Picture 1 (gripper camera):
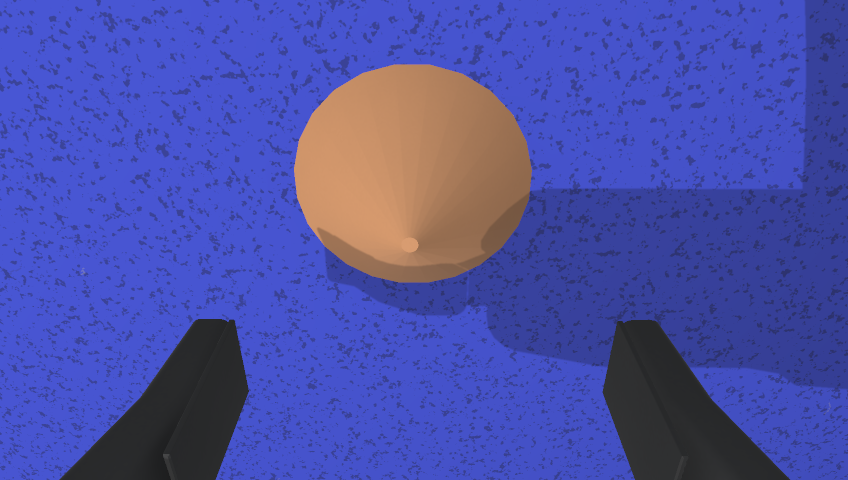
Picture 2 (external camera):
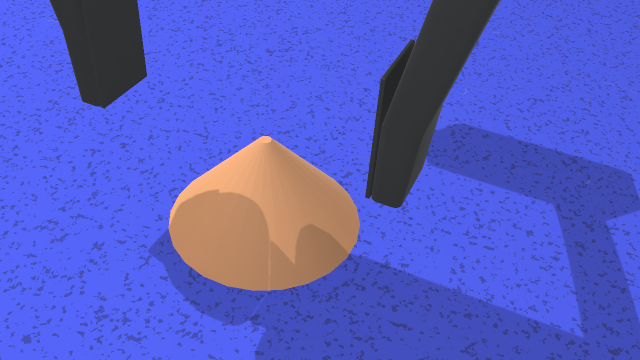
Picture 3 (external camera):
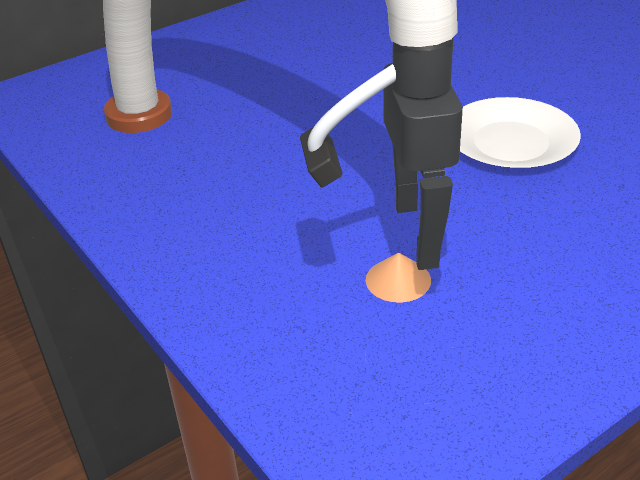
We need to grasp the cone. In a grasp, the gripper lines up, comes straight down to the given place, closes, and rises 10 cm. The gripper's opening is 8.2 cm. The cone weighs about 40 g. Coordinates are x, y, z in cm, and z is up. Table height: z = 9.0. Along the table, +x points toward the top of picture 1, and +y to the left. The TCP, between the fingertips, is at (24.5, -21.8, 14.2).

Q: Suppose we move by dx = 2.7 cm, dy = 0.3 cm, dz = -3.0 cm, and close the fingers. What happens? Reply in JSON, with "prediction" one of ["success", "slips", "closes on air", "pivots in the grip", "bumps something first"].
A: {"prediction": "slips"}

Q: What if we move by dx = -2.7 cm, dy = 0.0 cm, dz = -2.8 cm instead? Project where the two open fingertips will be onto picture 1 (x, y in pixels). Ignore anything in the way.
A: (283, 364) and (567, 365)

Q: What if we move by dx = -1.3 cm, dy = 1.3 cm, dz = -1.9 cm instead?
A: (221, 345) and (533, 346)

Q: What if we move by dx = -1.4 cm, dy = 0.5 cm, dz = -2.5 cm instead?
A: (256, 336) and (556, 337)
